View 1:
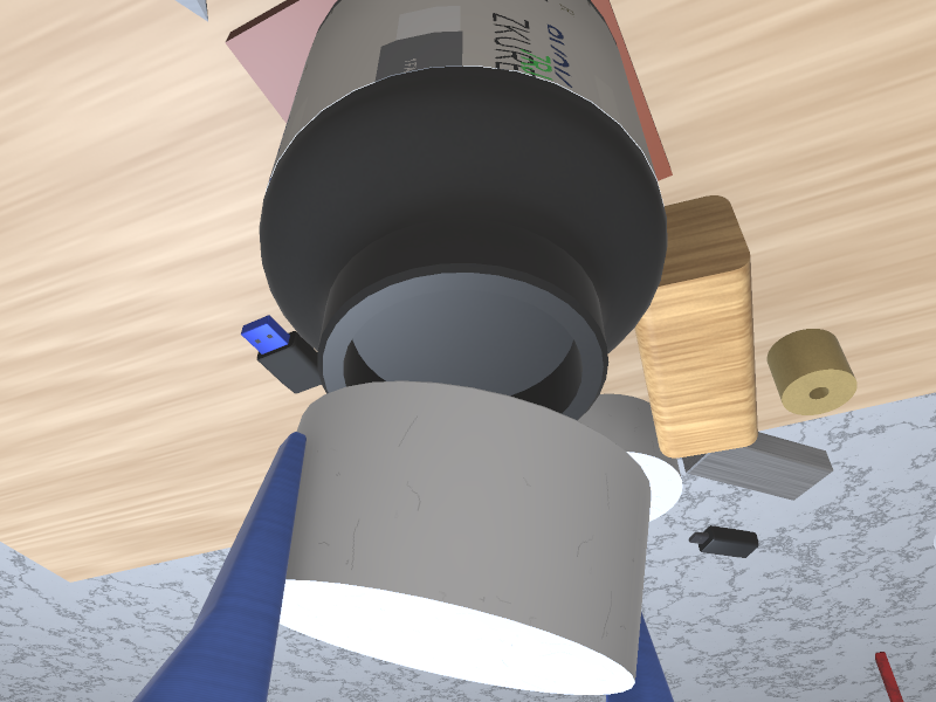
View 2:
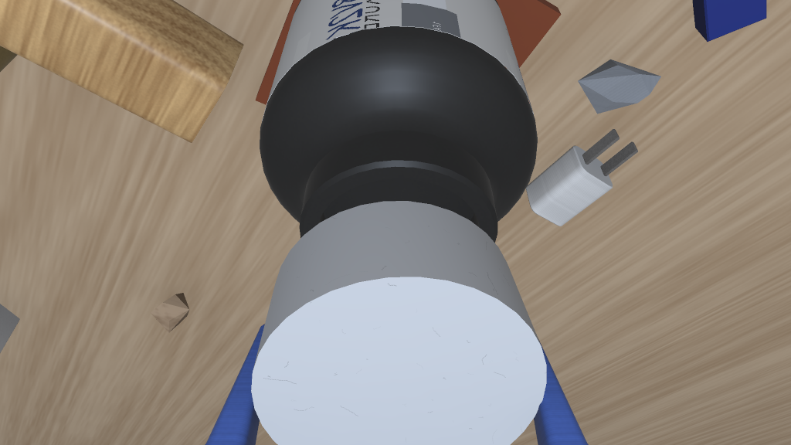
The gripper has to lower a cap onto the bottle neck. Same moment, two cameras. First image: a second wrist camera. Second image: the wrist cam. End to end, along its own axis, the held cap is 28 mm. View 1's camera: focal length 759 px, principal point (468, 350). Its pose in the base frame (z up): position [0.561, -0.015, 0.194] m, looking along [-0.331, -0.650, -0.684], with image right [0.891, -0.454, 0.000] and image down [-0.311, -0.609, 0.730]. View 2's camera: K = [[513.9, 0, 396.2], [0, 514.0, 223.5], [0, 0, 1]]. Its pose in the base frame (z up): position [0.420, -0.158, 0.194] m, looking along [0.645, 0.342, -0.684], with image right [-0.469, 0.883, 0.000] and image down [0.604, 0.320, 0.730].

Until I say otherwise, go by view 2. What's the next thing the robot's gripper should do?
Tilt the cap's tail end 3° to the left and 17° further from the camera, pivoting on its leading end. Move the cap 1.1 mm to the right and 1.2 mm nearer to the camera. Then slide it straight on.
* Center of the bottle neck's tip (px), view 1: (462, 378)
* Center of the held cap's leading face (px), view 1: (471, 470)
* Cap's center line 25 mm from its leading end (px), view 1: (438, 623)
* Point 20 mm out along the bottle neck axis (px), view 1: (462, 468)
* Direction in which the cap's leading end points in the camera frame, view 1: [0.20, -0.84, 0.51]
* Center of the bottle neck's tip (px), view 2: (398, 239)
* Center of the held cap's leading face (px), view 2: (394, 305)
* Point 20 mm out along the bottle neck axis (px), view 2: (398, 300)
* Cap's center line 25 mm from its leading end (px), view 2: (399, 383)
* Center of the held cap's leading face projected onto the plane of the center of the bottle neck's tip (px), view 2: (394, 242)
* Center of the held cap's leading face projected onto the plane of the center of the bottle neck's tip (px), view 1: (471, 377)
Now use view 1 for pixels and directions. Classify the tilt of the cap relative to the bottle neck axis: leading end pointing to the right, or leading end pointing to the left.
Right
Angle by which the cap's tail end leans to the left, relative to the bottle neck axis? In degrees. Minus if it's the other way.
12
